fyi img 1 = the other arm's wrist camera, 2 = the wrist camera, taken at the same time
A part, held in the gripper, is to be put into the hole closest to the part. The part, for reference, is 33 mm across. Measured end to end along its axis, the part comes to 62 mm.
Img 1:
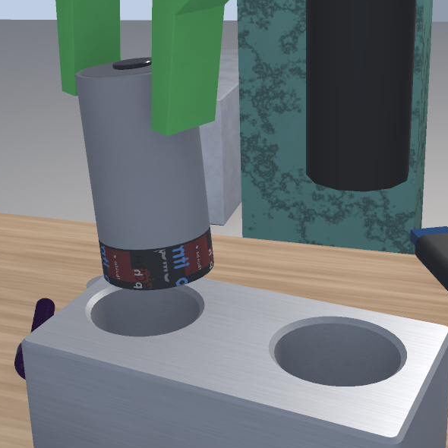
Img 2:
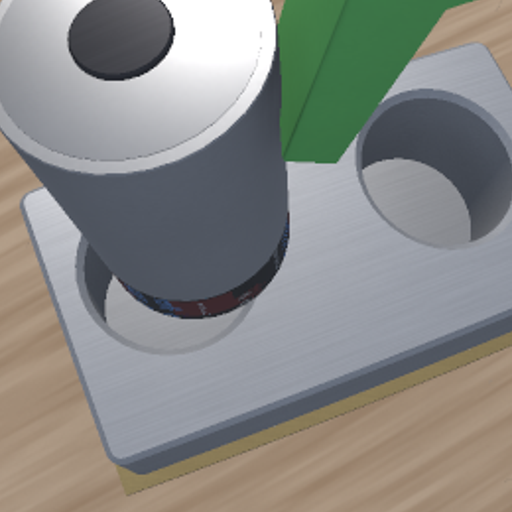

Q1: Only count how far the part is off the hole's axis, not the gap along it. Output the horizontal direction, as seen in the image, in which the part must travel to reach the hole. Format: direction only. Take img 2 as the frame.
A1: left
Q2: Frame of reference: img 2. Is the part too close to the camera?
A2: No.
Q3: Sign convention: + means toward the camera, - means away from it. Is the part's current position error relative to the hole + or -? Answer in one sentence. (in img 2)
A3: The error is -.
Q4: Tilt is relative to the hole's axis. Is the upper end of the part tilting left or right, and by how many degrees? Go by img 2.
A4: Left, 6 degrees
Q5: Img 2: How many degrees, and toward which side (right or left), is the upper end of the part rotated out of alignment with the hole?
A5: 6° to the left
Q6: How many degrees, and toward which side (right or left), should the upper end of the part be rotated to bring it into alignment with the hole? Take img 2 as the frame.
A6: 6° to the right
